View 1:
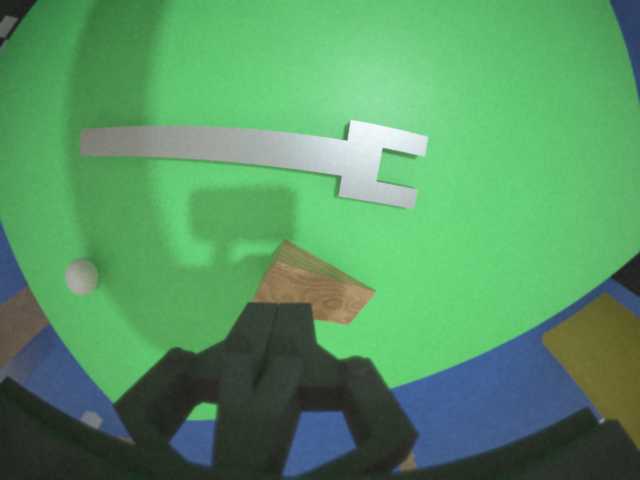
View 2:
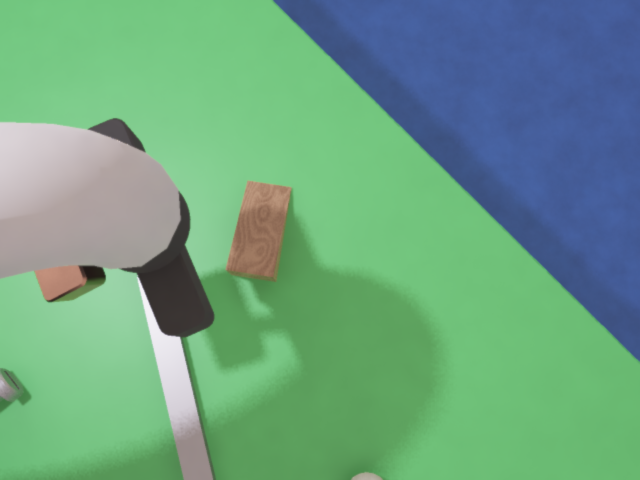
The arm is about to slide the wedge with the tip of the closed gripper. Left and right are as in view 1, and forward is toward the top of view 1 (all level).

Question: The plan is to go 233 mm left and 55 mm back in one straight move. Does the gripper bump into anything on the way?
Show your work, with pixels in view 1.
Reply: Path of the gripper's tip: (280, 316) to (8, 335)
Height above the table: 131 mm to 131 mm
Nothing is in the way.
Answer: No
